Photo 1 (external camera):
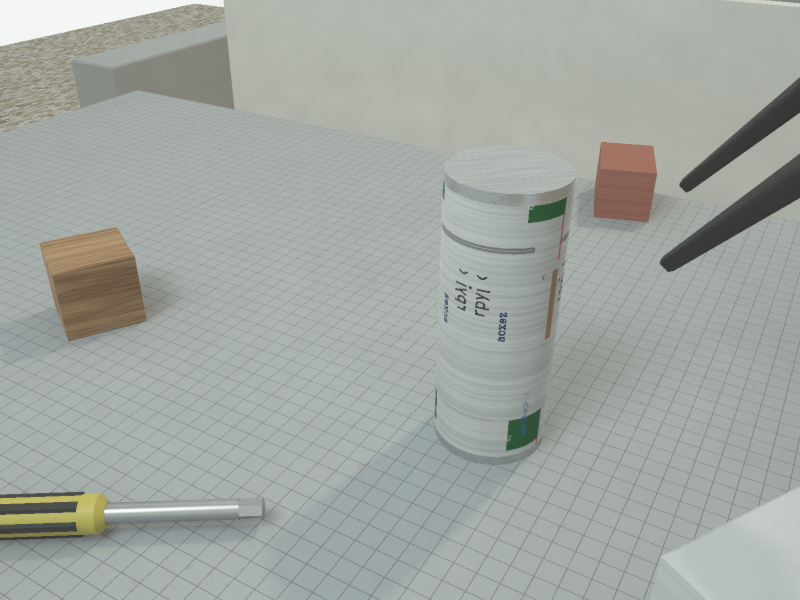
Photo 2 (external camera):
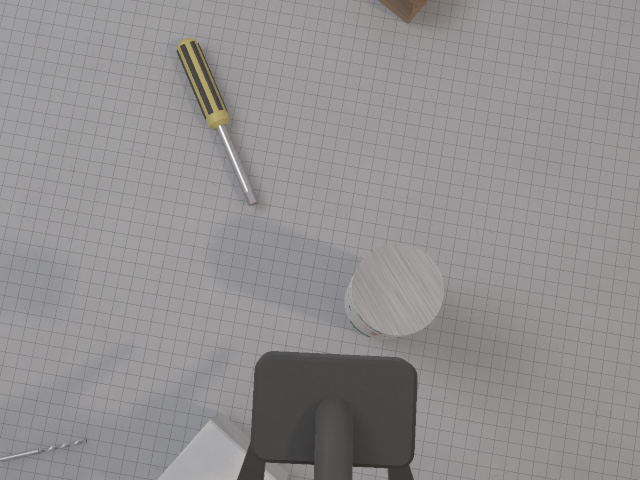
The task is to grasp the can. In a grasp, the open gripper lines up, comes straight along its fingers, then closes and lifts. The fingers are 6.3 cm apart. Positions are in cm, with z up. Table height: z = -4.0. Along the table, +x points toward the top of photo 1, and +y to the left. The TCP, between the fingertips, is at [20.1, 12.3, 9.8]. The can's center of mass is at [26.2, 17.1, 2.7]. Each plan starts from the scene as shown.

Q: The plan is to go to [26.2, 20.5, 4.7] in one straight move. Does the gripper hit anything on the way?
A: Yes.

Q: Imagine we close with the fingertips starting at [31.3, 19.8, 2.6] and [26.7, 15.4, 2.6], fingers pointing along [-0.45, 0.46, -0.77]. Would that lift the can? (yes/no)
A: no

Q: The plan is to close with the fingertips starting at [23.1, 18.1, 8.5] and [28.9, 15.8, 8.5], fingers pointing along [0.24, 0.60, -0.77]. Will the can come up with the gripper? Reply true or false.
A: true

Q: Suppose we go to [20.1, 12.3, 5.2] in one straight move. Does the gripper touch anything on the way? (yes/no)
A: no

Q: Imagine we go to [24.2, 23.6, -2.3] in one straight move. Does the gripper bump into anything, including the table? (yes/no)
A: yes
